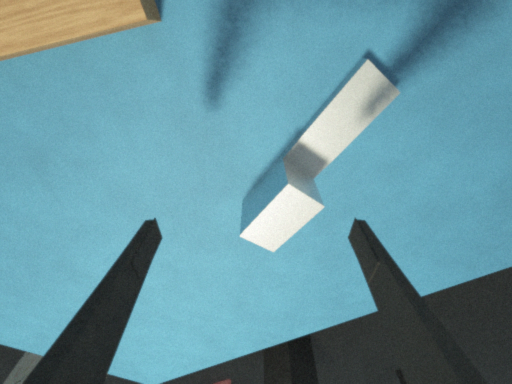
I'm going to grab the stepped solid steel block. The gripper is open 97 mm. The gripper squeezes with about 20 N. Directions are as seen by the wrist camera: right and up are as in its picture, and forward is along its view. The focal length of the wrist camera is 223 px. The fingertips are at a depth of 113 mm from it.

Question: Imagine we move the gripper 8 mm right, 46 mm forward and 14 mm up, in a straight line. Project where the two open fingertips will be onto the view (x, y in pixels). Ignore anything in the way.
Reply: (199, 198) and (335, 198)

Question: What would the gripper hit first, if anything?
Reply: Nothing

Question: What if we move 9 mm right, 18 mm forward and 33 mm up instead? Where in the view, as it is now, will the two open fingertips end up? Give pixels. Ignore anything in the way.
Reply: (188, 167) and (352, 167)

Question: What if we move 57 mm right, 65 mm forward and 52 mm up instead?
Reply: (265, 150) and (387, 150)

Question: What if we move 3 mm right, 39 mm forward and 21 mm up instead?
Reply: (189, 187) and (331, 187)

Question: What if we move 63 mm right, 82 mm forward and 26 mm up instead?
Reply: (272, 182) and (383, 182)

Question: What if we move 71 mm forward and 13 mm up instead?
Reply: (196, 198) and (314, 198)

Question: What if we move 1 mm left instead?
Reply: (156, 228) and (348, 228)

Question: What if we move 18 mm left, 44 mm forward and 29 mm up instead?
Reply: (160, 177) and (298, 177)

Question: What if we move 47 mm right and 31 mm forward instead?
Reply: (253, 220) and (404, 220)
